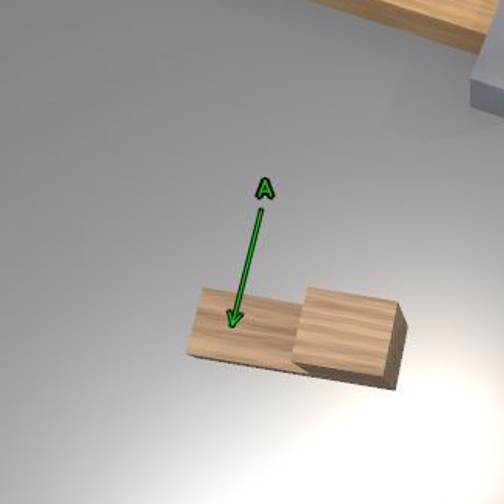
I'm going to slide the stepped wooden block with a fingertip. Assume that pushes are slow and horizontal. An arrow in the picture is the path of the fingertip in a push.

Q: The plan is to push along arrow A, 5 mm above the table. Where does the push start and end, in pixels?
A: From (261, 210) to (232, 325)

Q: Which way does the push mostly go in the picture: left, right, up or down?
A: down

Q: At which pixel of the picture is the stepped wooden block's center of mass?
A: (327, 339)

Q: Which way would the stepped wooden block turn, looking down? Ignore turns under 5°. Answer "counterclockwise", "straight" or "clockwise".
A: counterclockwise
